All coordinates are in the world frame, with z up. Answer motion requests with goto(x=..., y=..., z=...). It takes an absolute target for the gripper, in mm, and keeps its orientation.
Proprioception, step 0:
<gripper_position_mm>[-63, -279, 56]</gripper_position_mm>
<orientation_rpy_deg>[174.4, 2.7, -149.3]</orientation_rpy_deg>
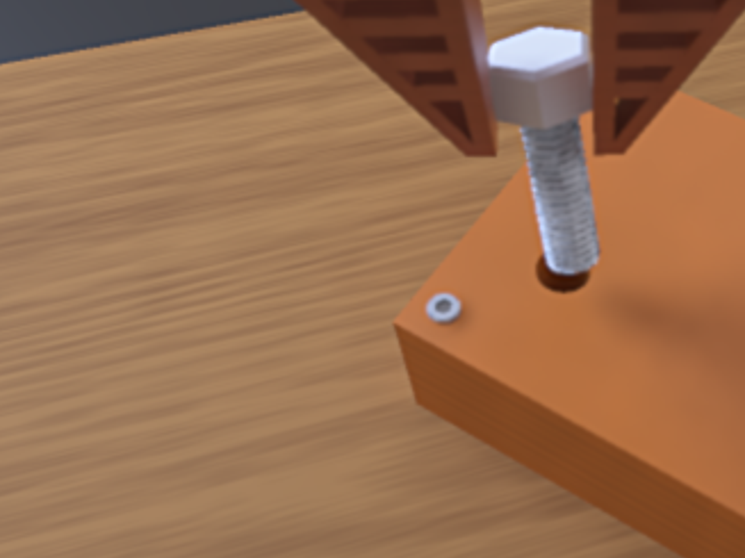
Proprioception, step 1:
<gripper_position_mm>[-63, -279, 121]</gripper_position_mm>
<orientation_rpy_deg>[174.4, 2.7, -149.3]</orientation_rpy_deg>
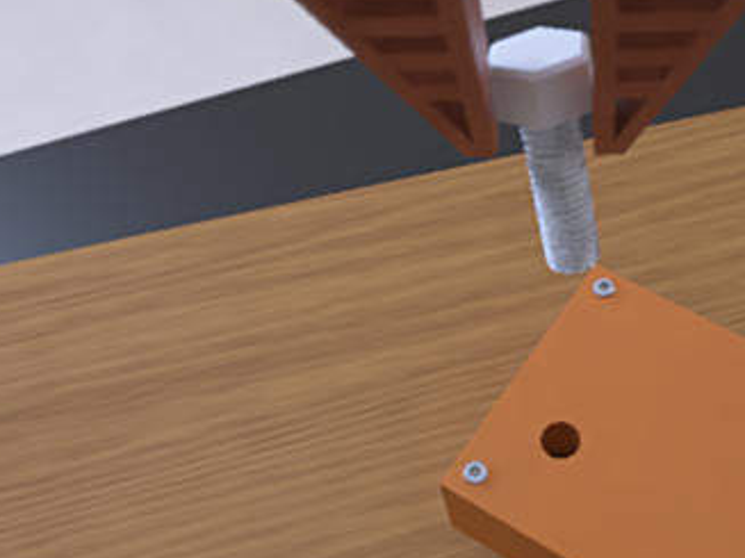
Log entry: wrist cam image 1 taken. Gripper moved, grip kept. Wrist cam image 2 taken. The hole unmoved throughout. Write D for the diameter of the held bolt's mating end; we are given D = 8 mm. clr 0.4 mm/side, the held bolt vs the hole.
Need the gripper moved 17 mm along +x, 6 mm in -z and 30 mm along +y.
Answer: goto(x=-46, y=-249, z=115)

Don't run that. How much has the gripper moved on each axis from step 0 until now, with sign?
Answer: [0, 0, 65]
